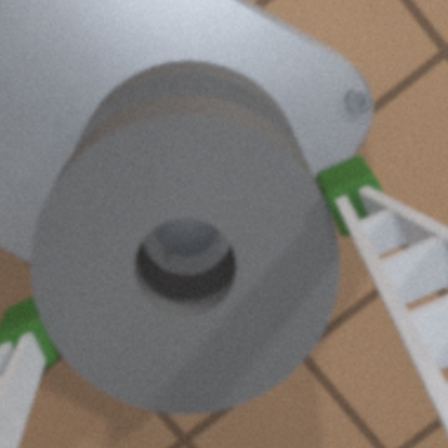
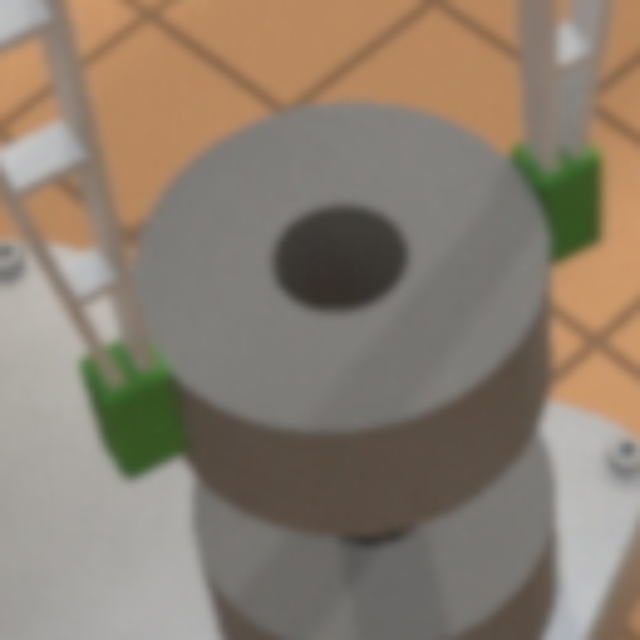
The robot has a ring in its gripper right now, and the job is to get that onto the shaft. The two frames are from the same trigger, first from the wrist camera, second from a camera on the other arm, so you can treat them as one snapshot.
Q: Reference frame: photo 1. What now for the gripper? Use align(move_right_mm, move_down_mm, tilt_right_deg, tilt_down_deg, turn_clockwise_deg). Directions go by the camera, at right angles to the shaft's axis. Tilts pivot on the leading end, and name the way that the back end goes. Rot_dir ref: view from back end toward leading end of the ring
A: align(-0.1, 0.0, 0, 0, 0)
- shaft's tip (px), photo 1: (186, 225)
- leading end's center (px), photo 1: (187, 230)
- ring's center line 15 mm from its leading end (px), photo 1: (185, 257)
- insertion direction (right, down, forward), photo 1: [-0.02, -0.16, 0.99]
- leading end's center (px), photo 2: (355, 370)
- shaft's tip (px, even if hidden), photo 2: (357, 388)
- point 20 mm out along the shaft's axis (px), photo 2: (341, 278)
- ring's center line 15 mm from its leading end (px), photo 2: (344, 288)
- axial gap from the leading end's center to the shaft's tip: 3.3 mm
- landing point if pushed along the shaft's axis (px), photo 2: (358, 388)
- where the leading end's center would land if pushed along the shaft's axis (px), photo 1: (187, 225)
